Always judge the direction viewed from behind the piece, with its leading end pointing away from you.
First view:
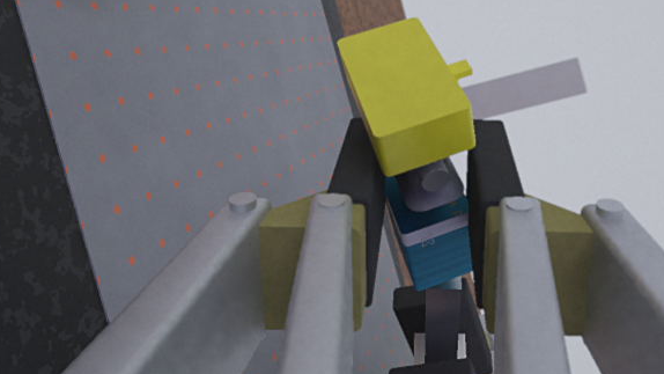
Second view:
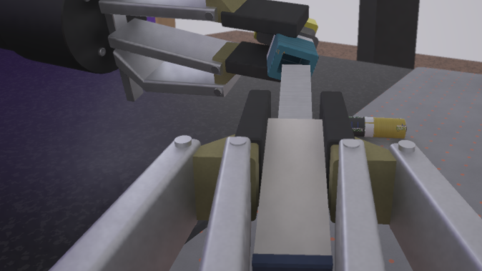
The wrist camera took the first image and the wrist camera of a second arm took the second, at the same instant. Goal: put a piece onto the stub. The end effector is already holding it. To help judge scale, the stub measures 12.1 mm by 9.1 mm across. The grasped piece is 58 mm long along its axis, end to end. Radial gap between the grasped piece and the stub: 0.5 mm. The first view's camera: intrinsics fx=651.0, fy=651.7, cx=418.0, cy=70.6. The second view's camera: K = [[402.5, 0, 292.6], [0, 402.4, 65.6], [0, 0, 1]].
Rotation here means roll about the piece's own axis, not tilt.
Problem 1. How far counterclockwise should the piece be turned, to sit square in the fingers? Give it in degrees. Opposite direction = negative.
-19

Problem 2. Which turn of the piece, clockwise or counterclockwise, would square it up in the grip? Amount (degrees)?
19° clockwise

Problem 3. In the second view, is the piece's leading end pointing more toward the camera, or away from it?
toward
